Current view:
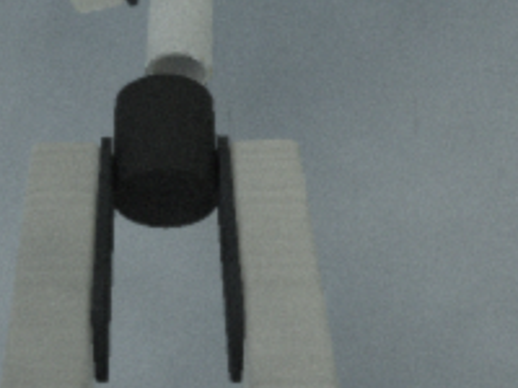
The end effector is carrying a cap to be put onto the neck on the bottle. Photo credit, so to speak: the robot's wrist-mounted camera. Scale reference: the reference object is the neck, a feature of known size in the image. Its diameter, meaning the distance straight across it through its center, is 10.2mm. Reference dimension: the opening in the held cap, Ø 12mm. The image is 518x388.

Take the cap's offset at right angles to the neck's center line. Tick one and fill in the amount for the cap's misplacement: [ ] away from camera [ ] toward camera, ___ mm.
Away from camera, 2 mm
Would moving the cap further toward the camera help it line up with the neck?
Yes
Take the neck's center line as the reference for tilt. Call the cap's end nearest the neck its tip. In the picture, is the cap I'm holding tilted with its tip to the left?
Yes
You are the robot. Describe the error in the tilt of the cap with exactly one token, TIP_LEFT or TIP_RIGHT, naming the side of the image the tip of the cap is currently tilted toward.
TIP_LEFT
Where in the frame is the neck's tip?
[178, 72]
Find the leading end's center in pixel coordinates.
[164, 103]
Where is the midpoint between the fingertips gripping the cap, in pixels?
[165, 165]
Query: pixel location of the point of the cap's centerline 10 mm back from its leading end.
[165, 160]
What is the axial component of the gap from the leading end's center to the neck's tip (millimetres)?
5
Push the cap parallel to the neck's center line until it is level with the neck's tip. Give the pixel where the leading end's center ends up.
[165, 78]
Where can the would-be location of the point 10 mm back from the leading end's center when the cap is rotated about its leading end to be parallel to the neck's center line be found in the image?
[161, 160]
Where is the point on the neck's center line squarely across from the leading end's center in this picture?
[177, 97]
